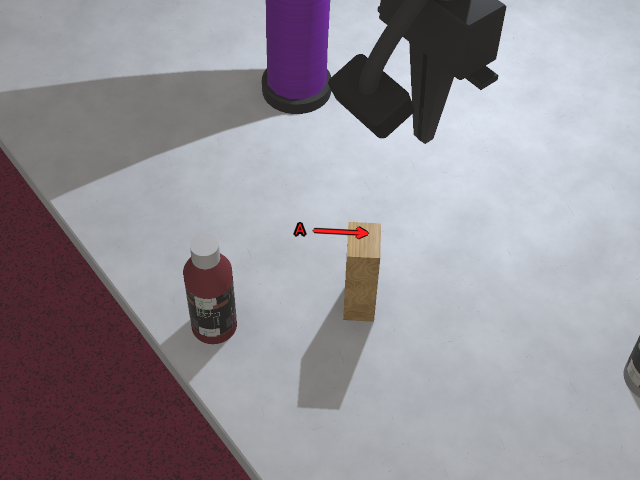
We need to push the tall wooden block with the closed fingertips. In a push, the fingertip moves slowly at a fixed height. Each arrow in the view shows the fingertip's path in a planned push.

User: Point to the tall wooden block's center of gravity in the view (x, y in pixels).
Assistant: (361, 273)
